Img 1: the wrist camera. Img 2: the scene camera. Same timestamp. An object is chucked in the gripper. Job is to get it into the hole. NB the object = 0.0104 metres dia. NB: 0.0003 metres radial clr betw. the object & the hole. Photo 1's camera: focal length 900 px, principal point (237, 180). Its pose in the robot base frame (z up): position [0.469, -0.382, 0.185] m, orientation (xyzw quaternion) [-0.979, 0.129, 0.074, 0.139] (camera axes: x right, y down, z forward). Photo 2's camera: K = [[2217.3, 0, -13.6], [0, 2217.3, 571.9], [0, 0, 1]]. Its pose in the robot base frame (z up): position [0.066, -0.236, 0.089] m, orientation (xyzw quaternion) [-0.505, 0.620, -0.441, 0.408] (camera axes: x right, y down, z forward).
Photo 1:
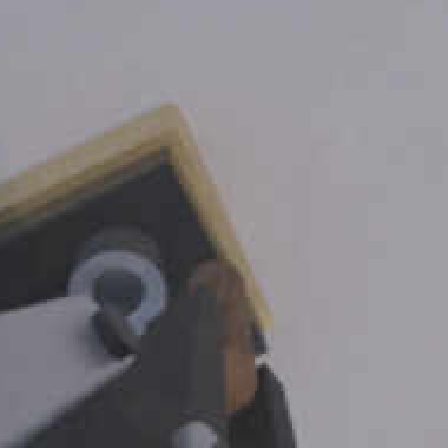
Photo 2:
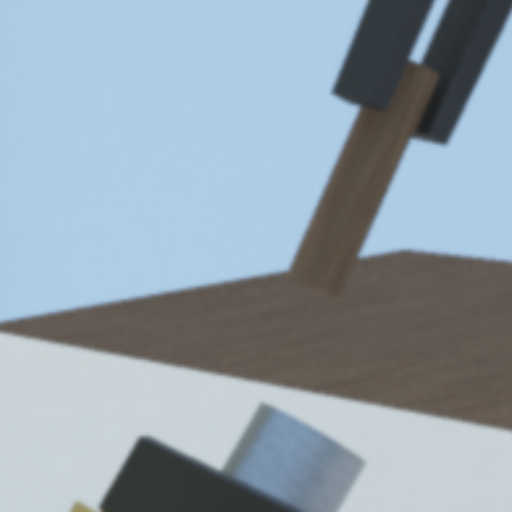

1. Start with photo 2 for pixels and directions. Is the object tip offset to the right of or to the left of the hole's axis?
left
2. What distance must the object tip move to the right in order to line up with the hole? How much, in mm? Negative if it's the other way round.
12.8
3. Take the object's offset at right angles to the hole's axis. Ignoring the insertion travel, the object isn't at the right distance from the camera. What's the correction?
Bring it closer to the camera.
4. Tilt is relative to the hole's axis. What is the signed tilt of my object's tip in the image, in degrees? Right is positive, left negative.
6.6°
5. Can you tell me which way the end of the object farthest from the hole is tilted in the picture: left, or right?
Left
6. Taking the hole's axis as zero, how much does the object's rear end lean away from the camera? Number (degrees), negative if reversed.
-3.3
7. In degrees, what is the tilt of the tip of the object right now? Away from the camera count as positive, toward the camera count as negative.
+3.3°
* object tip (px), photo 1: (216, 288)
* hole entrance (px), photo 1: (117, 296)
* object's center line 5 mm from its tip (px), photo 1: (217, 296)
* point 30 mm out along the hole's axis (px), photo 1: (110, 367)
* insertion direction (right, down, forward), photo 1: [-0.08, -0.30, 0.95]
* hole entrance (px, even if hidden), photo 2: (313, 432)
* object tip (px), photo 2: (312, 287)
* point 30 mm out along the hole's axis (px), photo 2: (404, 278)
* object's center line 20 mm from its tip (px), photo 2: (359, 182)
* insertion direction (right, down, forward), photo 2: [-0.50, 0.86, 0.05]
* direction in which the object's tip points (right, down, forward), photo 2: [-0.39, 0.91, 0.10]
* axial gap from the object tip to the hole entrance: 23.4 mm
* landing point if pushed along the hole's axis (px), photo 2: (245, 402)
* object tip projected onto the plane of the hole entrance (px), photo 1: (210, 241)
